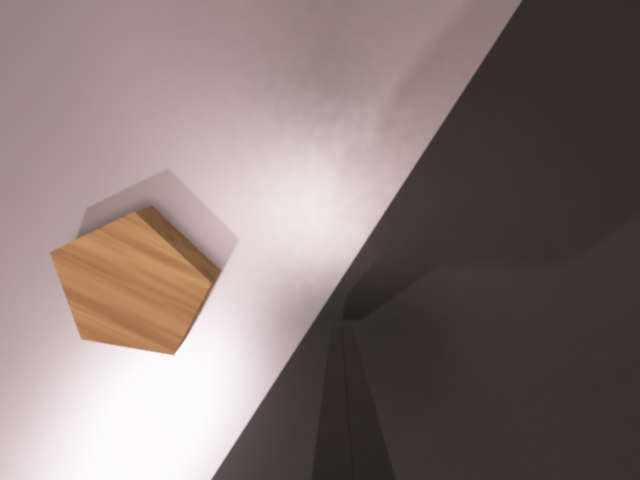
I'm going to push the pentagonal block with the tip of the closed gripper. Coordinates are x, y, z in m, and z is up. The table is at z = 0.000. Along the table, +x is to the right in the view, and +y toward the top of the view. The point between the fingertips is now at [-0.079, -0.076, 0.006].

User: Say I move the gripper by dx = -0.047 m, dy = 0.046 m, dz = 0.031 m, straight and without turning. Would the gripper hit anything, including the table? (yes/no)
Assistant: no
